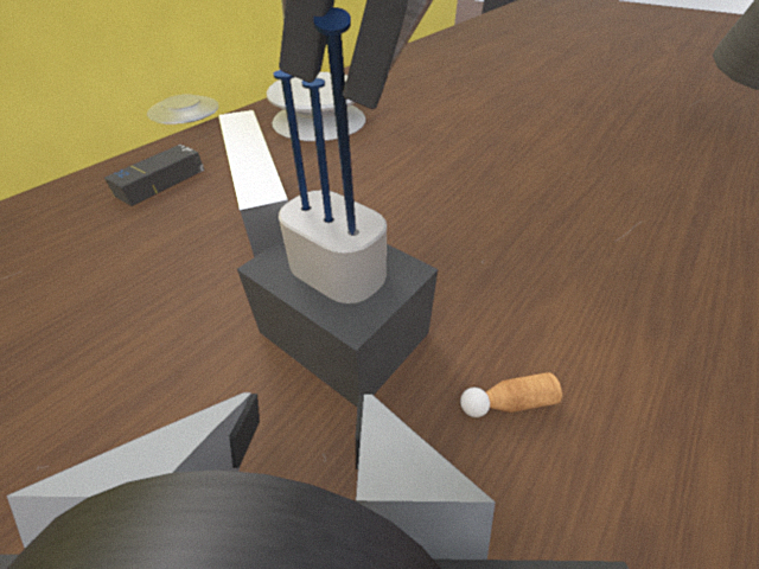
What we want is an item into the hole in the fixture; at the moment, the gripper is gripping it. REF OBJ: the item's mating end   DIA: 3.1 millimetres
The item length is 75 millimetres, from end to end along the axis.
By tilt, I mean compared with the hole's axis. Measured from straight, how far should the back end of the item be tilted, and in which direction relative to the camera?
20°, away from the camera
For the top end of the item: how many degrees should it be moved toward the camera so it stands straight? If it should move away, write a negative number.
-20°
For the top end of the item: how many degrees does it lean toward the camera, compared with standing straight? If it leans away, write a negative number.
+20°
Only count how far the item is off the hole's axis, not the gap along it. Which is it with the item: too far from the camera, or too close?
Too close to the camera, 3 mm.
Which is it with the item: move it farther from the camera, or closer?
Move it farther from the camera, 3 mm.
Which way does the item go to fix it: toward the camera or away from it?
Away from the camera, 3 mm.
